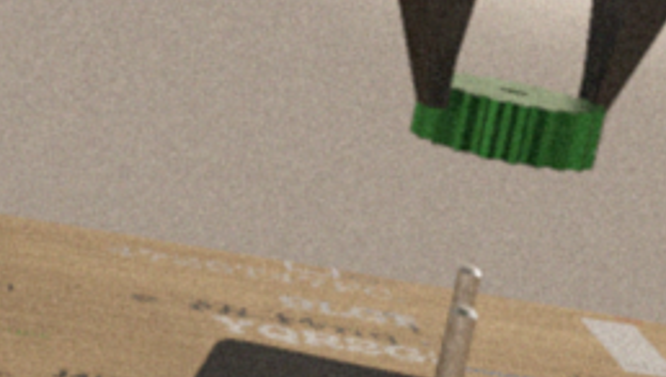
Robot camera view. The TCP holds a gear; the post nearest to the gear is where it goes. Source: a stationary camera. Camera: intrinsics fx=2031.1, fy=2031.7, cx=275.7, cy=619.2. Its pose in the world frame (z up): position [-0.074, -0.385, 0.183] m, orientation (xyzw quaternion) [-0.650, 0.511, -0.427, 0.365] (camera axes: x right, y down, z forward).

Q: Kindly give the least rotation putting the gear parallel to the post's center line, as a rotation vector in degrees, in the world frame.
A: [0, 0, 0]

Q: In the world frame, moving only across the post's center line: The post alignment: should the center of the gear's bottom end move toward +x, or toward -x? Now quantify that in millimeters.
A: Hard to tell from this view: somewhere between 7.0 mm -x and 7.0 mm +x. I'd look again from closer, or from another side.

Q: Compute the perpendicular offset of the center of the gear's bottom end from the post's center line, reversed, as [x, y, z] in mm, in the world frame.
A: [0.0, 0.0, 0.0]

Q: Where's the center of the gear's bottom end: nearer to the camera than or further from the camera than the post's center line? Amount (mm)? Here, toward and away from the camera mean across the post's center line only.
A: Hard to tell from this view: somewhere between 2.0 mm nearer and 12.0 mm further. A closer look or another angle would help.

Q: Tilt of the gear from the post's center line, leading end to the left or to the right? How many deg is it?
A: 0°
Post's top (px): (465, 307)
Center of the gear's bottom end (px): (501, 148)
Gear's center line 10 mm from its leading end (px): (509, 109)
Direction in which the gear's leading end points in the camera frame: [-0.18, 0.91, 0.37]
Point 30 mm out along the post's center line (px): (490, 195)
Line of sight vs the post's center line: 78°
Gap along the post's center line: 42.2 mm
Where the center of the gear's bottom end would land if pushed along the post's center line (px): (465, 307)
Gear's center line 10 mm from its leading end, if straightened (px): (509, 109)
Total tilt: 0°
